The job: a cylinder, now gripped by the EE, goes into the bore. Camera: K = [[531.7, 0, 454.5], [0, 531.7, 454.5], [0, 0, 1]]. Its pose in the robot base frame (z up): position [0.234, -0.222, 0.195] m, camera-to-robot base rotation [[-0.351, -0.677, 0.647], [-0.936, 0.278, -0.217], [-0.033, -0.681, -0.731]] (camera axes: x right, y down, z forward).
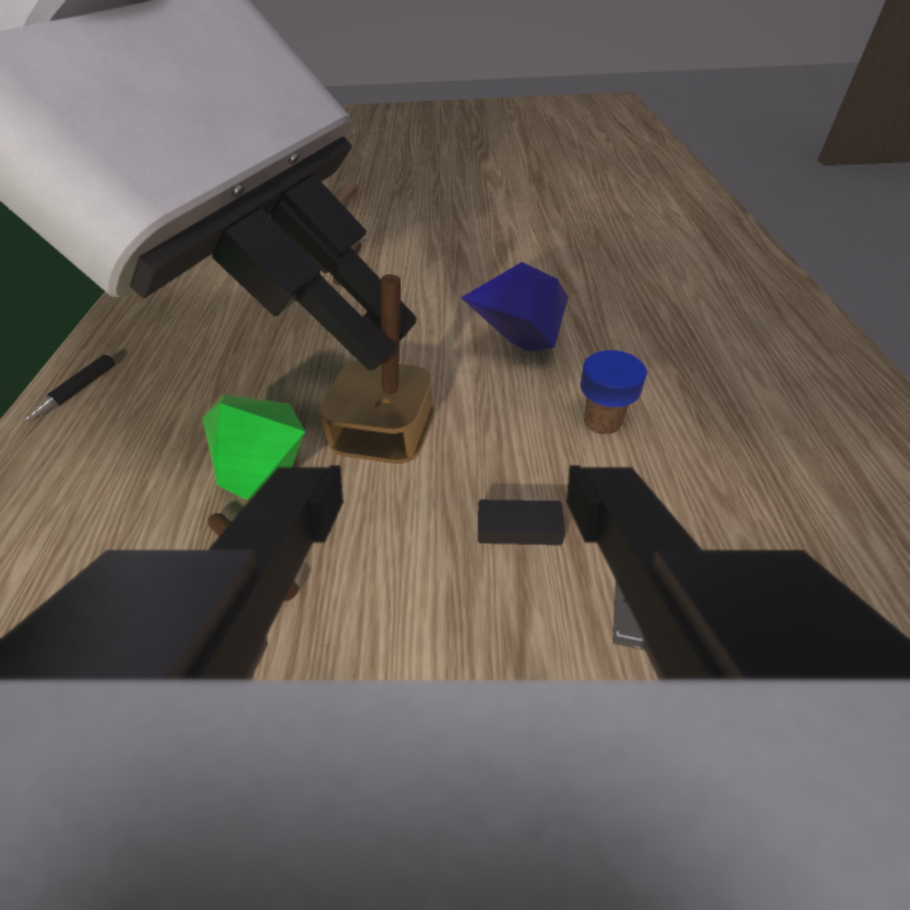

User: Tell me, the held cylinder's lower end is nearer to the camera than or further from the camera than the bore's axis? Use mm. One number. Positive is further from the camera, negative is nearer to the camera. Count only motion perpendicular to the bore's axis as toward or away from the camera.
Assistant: 0.6
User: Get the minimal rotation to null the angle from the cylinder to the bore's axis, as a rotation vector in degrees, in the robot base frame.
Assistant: [-7, 2, 0]
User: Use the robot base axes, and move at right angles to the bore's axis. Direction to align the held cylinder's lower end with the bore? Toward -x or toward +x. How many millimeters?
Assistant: 0.0 mm
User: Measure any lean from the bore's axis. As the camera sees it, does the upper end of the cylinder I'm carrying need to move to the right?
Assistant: No
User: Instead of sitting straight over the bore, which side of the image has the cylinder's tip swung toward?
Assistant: Left
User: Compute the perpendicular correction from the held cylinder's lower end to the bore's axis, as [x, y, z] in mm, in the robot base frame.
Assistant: [0.0, 3.5, 0.0]
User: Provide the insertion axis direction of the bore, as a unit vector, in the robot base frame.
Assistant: [0.00, 0.00, -1.00]
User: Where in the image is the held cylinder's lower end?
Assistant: (390, 392)
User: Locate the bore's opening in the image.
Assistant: (384, 405)
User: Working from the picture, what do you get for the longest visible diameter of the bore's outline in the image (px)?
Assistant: 20
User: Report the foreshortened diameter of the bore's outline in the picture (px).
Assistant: 13
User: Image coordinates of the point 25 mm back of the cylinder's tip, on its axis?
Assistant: (390, 348)
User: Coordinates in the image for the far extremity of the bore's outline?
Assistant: (383, 398)
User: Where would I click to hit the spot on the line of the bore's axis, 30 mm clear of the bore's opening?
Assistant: (376, 354)
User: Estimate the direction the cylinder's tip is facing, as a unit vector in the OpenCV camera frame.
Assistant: [-0.09, 0.69, 0.72]
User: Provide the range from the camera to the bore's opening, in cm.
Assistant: 26.1 cm
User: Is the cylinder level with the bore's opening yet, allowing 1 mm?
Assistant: No
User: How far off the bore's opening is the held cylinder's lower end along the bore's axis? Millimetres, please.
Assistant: 6.9 mm
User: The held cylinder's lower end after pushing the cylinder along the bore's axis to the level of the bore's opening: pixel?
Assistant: (391, 403)
